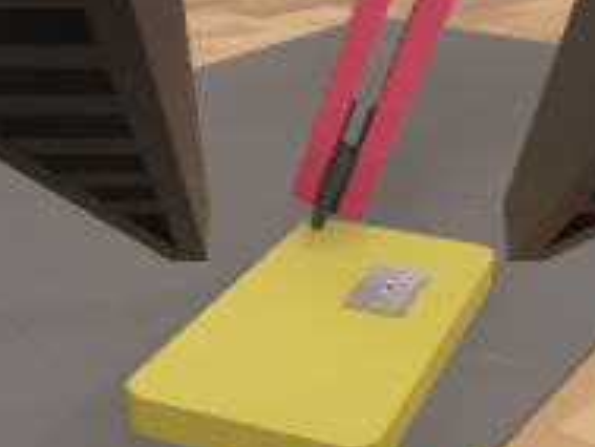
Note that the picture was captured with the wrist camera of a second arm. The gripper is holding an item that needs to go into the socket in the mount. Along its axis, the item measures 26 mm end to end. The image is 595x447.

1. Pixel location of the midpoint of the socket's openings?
(387, 287)

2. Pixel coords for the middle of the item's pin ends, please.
(309, 241)

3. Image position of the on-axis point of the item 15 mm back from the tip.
(330, 190)

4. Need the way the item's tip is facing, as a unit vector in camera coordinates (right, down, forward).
[-0.34, 0.83, 0.43]

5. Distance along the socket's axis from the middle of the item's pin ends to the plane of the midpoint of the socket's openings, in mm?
0.3 mm

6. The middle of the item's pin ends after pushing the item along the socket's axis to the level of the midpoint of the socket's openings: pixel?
(309, 242)

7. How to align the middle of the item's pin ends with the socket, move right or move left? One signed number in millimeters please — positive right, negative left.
19.8

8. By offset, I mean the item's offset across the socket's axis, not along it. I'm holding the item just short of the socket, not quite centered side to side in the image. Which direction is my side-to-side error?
Leftward.

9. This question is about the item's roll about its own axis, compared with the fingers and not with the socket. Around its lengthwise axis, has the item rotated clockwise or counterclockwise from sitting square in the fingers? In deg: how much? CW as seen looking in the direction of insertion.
Can't tell exactly from this view: probably between 18° clockwise and 16° counterclockwise. A closer look or another angle would help.

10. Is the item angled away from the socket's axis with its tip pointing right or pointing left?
left

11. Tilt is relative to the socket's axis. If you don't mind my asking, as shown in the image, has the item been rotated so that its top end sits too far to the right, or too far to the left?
Its top end sits 19° too far to the right.

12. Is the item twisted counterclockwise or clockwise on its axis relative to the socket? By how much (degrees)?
Hard to tell from this view: somewhere between 10° clockwise and 24° counterclockwise. I'd look again from closer, or from another side.

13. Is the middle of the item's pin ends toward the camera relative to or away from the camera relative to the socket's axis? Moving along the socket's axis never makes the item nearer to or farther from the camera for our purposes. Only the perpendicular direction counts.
away

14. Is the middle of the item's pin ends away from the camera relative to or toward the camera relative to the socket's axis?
away
